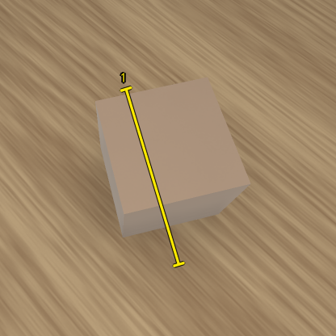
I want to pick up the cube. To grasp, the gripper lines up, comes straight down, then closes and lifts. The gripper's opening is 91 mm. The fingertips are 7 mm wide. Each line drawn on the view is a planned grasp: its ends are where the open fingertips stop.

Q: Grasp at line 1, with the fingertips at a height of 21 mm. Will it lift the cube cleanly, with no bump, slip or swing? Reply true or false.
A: true
